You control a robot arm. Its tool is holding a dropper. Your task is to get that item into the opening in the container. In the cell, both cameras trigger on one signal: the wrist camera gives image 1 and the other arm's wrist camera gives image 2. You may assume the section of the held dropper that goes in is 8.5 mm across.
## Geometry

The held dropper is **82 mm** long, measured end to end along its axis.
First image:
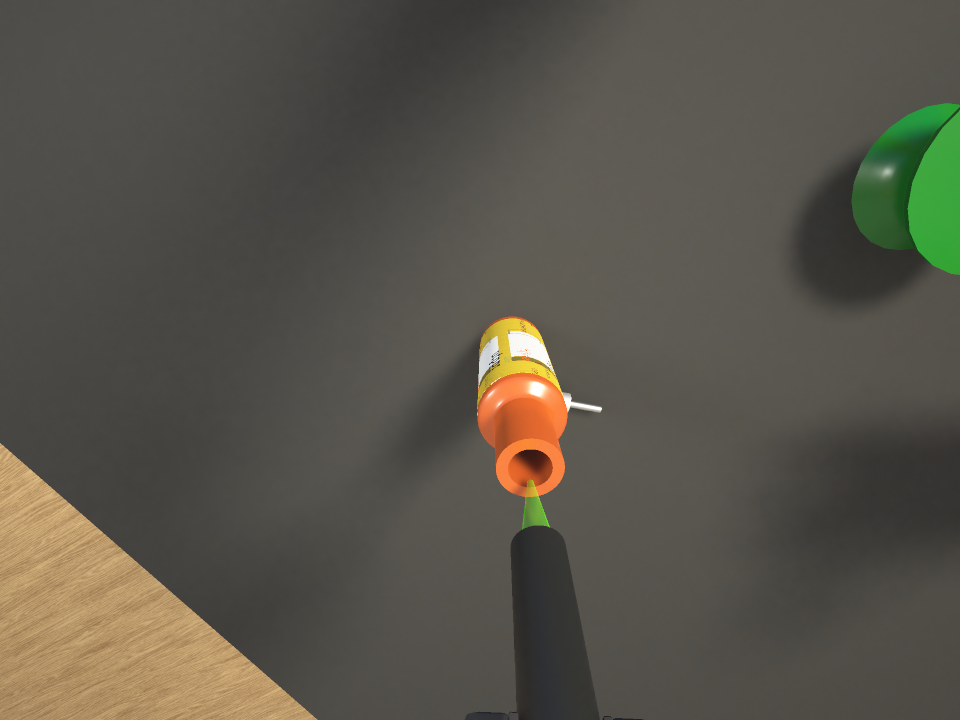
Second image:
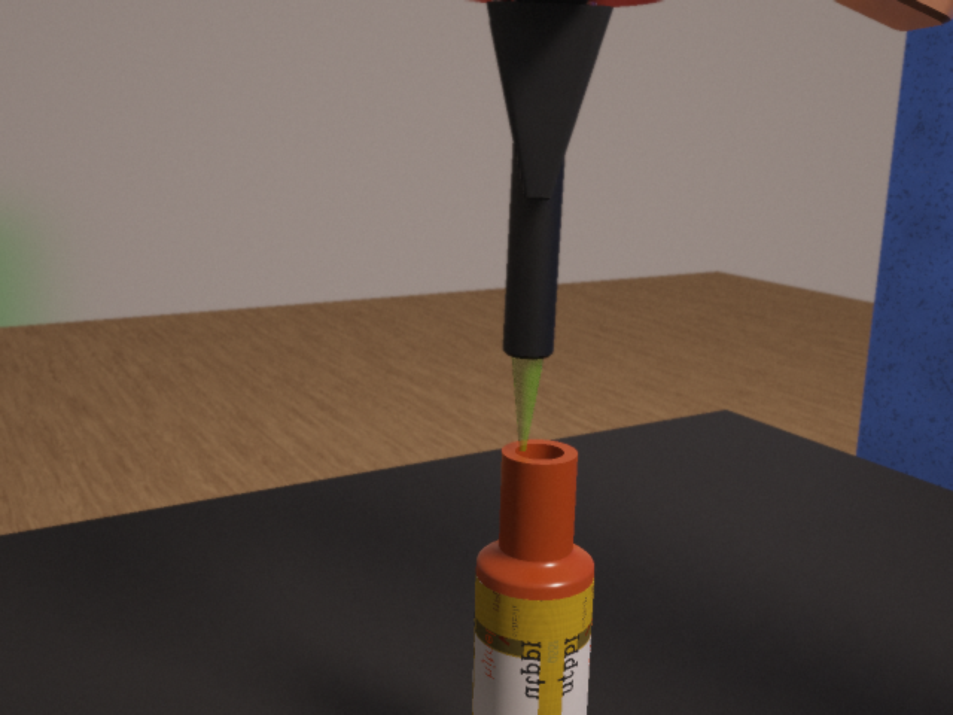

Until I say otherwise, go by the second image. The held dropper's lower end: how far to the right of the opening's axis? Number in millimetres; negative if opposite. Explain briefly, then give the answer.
Leading end at [522, 450], opening at [539, 451]
Gap along the axis ≈ 0.2 mm
Pushed straight in, it lands at [522, 451]
Its miss has a component of 17.3 px to the left
Scale that way ≈ 3.79 px/mm
Offset = 17.3 / 3.79 = 4.6 mm
Answer: -4.6
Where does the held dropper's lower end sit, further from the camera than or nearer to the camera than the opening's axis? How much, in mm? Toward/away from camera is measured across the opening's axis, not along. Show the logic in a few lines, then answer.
The second image: leading end at [522, 450], opening at [539, 451]
The first image: leading end at [530, 482], opening at [530, 468]
Let g be the gap along the axis, d the offset away from the second image's camera, and s the offset to the right in the second image
s ≈ -4.6 mm
In the second image it looks 0.0 mm out along the axis: 0.95 g + 0.32 d = 0.0
In the first image it looks -0.6 mm across the axis (right is positive): -0.97 d + 0.22 s = -0.6
Solving: g = 0.1 mm, d = -0.4 mm
Answer: 0.4 mm nearer
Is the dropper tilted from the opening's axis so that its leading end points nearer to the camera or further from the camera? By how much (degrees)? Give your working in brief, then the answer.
If it were straight, the dropper would be seen about 71° from end-on
It's seen about 72° from end-on
Its tail end leans 72 - 71 = 1° further from the camera, so its leading end points nearer to the camera
Answer: 1 deg nearer
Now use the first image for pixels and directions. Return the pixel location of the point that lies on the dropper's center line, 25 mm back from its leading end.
[537, 542]
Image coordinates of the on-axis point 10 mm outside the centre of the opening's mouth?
[533, 489]
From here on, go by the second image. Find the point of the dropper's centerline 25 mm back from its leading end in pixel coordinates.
[527, 358]
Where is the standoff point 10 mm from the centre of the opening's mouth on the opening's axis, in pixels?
[541, 415]
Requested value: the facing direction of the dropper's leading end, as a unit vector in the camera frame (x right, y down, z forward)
[-0.04, 0.98, 0.21]
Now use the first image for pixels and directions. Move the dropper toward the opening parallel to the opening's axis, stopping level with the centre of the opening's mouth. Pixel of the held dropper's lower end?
[530, 481]
